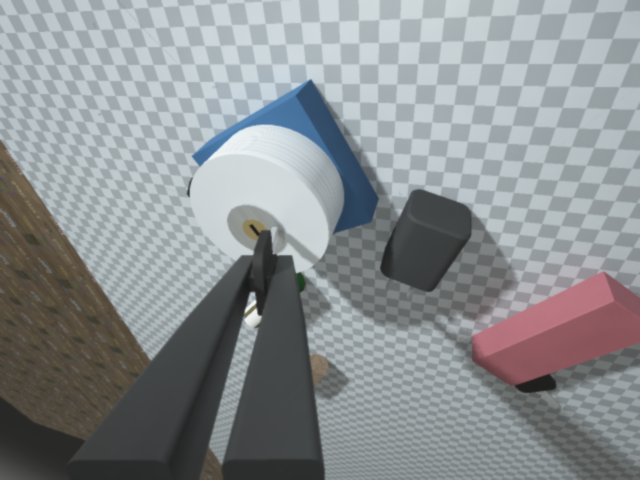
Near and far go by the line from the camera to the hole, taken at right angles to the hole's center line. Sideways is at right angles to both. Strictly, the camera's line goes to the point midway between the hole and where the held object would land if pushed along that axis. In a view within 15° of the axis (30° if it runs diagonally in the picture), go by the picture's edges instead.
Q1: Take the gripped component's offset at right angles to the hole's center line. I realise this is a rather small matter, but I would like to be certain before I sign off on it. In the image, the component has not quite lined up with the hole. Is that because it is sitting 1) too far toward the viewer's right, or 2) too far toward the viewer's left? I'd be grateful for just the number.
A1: 1
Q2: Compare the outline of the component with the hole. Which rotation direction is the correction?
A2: Counterclockwise
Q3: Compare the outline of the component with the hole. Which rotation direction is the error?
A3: Clockwise
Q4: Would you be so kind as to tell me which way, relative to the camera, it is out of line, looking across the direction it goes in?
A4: Toward the camera
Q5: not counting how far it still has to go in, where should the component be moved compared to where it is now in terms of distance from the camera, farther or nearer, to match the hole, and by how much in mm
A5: farther, 7.5 mm
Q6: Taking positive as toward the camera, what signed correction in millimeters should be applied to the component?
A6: -7.5 mm
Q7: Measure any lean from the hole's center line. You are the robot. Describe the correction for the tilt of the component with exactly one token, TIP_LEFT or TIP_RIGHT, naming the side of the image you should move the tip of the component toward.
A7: TIP_RIGHT
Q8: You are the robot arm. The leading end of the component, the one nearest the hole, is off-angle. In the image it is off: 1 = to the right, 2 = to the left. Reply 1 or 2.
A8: 2
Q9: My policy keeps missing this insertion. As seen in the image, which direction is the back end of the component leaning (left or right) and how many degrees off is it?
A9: Right, 6 degrees
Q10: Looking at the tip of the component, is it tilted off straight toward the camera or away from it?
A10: Away
